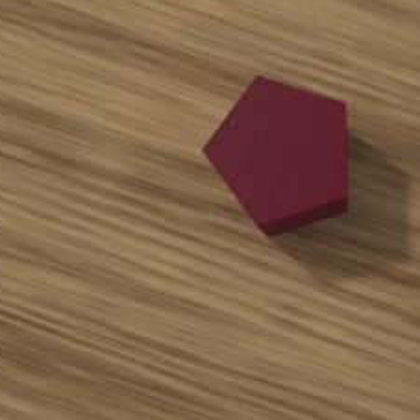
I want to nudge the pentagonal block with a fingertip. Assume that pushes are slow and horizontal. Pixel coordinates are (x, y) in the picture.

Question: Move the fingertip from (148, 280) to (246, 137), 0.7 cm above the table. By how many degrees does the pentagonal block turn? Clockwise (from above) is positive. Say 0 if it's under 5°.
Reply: 35
